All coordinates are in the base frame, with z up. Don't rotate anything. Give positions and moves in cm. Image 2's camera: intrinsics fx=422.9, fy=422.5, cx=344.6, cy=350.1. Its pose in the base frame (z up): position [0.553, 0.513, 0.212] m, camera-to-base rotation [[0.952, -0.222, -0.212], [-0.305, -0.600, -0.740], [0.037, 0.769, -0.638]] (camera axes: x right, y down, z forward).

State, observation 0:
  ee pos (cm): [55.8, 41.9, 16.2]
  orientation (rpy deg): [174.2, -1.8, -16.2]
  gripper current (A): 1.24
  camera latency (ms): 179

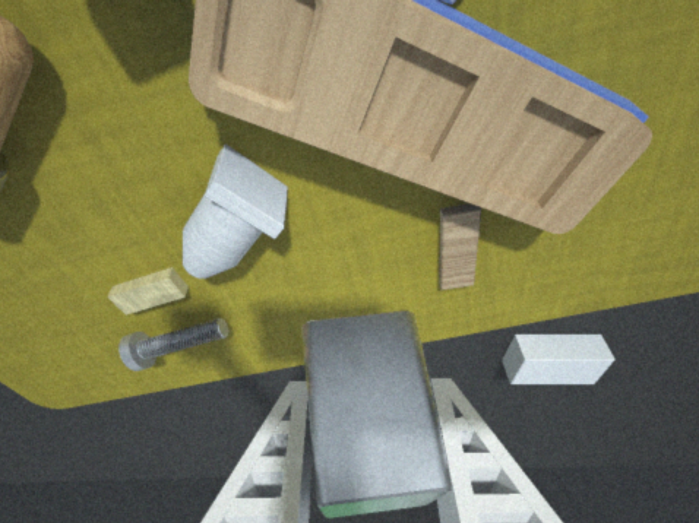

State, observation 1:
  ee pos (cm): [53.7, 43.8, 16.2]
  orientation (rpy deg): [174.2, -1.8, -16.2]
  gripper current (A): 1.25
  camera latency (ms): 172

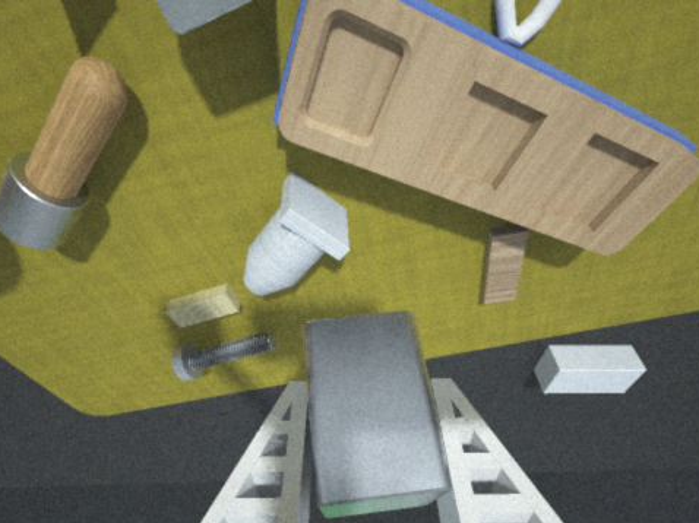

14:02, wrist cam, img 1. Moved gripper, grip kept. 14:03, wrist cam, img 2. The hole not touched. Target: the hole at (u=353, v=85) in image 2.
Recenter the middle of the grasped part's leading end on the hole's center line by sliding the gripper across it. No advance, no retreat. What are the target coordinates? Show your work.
Now at [53.7, 43.8, 16.2]
Move by [1.0, 2.2, 0.0]
x: 53.7 + 1.0 = 54.7
y: 43.8 + 2.2 = 46.0
z: 16.2 + 0.0 = 16.2
Answer: [54.7, 46.0, 16.2]
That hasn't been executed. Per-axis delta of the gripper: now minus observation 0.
[-2.1, 1.9, 0.0]
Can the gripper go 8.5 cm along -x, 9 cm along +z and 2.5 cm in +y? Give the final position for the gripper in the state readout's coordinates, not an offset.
[45.2, 46.3, 25.2]
